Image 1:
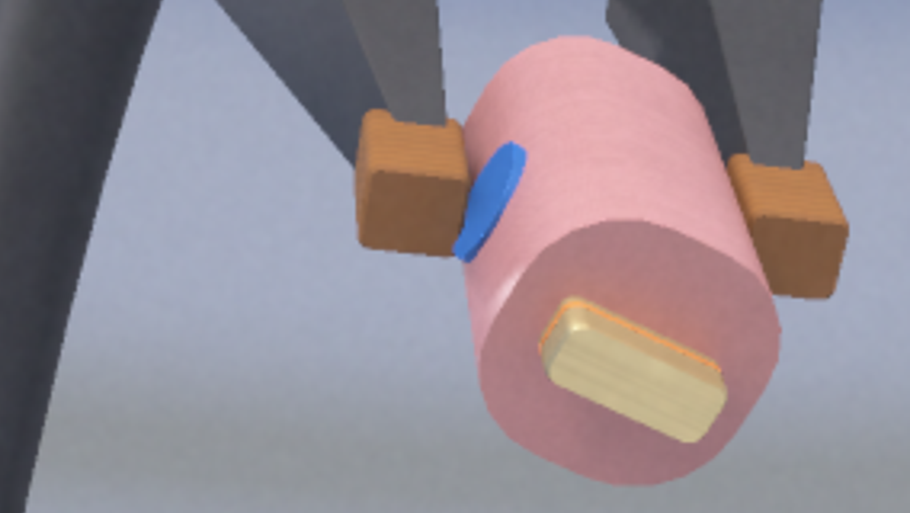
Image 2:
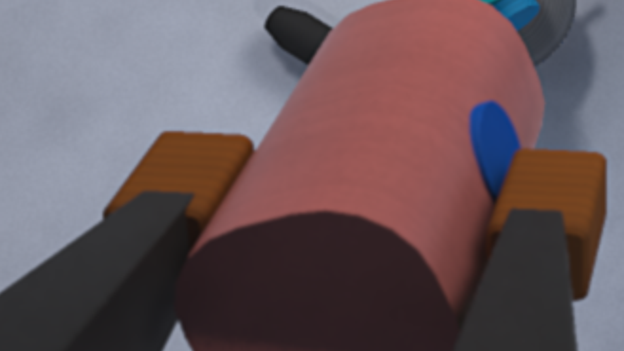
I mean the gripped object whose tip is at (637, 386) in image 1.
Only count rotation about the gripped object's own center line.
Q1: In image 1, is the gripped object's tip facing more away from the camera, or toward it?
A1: toward
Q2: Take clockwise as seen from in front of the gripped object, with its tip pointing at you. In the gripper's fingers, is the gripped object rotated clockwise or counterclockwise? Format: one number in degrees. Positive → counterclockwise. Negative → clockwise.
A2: -20
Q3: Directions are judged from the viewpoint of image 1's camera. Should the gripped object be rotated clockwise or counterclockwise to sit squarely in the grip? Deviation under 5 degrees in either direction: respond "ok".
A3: counterclockwise
